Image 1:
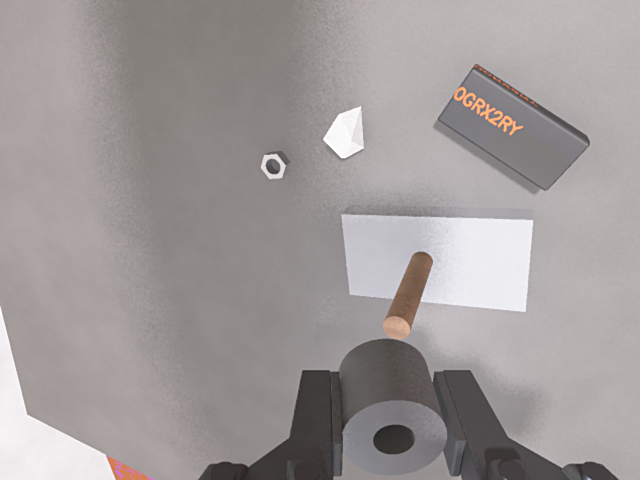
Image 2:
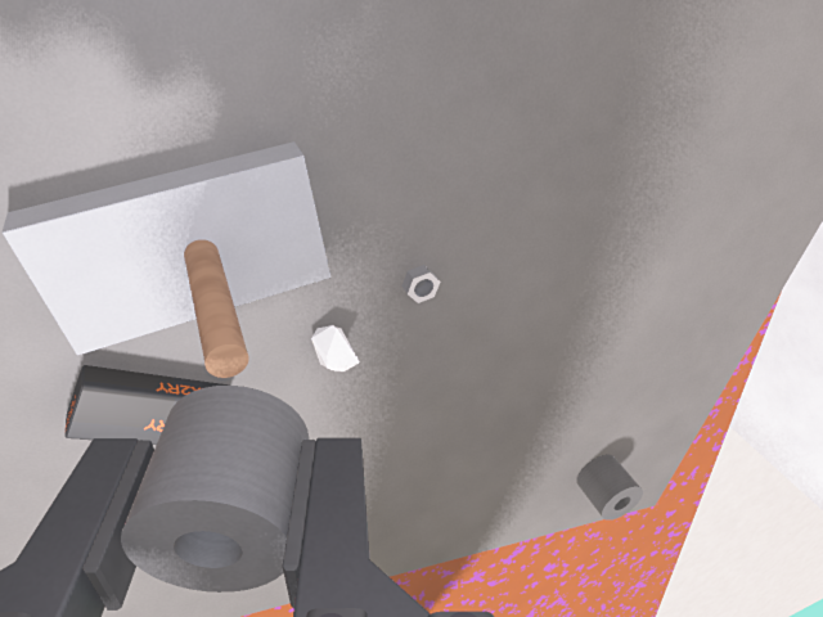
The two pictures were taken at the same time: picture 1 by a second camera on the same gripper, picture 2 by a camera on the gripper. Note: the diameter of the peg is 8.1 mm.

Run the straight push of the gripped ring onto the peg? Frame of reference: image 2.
Not yet. Swing the gripped ring's back end 21° to the right, pivoting on its leading end. Shift the gripped ring 1 mm to the right. Then slide it straight on.
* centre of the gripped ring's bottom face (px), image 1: (382, 373)
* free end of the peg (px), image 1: (396, 328)
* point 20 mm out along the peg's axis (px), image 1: (379, 372)
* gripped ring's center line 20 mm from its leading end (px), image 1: (393, 436)
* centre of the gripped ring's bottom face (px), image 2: (239, 433)
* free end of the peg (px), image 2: (227, 361)
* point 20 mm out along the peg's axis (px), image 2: (245, 434)
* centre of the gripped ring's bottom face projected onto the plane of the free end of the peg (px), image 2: (222, 361)
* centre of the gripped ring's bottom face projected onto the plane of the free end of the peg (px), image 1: (399, 329)
